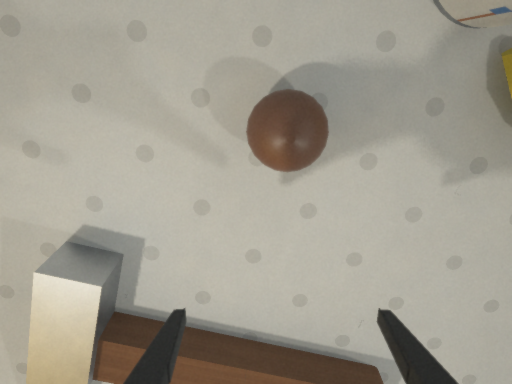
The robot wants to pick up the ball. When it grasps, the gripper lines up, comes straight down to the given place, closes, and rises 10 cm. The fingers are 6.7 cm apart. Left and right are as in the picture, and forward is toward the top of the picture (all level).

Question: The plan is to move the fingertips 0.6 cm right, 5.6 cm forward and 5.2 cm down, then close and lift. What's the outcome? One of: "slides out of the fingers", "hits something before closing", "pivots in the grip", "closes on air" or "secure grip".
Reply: secure grip

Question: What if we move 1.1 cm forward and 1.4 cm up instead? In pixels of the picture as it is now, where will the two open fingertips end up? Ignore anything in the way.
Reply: [176, 314] and [395, 314]

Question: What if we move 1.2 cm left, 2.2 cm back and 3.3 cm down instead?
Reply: [175, 308] and [323, 308]

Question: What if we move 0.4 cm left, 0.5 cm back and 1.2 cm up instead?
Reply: [169, 351] and [376, 352]

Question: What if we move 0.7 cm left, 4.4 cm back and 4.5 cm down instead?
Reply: [193, 330] and [326, 330]

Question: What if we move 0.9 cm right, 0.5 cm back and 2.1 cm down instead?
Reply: [217, 291] and [381, 291]

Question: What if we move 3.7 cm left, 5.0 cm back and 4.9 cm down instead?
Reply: [138, 333] and [266, 333]
